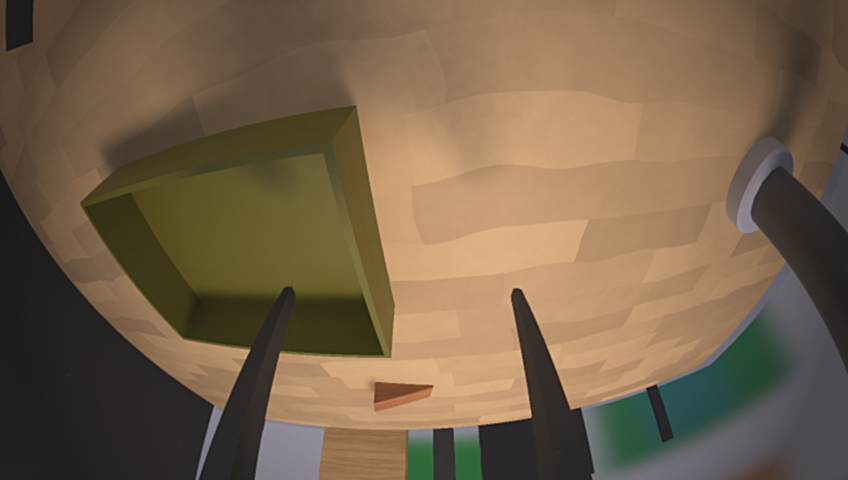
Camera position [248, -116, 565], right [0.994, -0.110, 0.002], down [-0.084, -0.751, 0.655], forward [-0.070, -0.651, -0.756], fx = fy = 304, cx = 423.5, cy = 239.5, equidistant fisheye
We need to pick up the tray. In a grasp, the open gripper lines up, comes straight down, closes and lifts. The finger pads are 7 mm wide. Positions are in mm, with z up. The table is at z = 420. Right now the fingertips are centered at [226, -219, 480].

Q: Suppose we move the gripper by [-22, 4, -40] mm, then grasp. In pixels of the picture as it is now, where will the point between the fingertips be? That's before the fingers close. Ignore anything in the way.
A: [362, 233]

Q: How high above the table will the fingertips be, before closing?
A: 19 mm

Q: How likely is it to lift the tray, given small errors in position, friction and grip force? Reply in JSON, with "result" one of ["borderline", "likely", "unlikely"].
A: {"result": "likely"}
